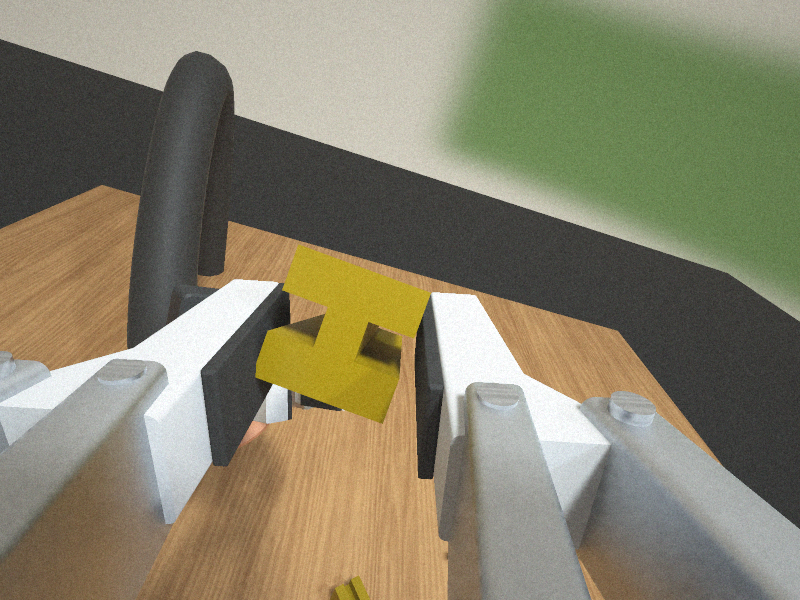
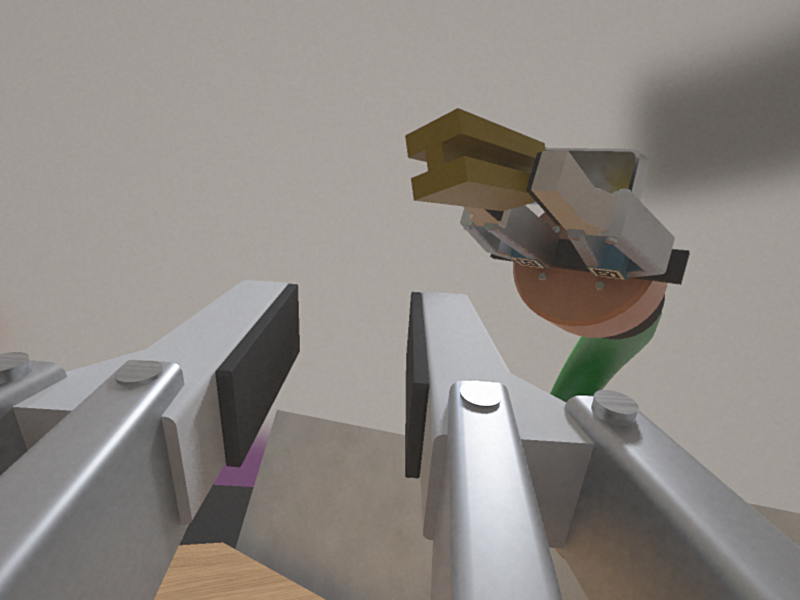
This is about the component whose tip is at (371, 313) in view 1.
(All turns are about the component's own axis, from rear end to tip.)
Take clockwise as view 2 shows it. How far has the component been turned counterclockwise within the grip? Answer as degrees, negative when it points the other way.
16
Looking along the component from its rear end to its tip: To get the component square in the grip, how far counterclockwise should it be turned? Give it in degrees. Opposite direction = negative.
16
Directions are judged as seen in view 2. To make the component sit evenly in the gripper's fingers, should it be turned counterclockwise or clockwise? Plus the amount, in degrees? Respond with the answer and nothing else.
Clockwise, 16°
